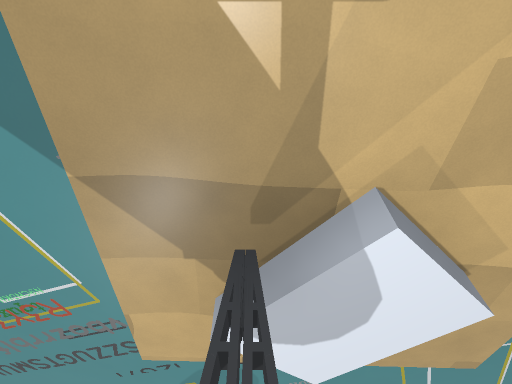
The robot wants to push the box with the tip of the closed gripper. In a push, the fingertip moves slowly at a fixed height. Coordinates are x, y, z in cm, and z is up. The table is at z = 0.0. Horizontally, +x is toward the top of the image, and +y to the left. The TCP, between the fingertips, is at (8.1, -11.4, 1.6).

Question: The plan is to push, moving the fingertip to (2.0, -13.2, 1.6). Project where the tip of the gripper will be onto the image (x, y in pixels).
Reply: (277, 325)

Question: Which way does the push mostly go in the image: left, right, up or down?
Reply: down

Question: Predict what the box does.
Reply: It slides, and turns counterclockwise by about 30° (seen from above).
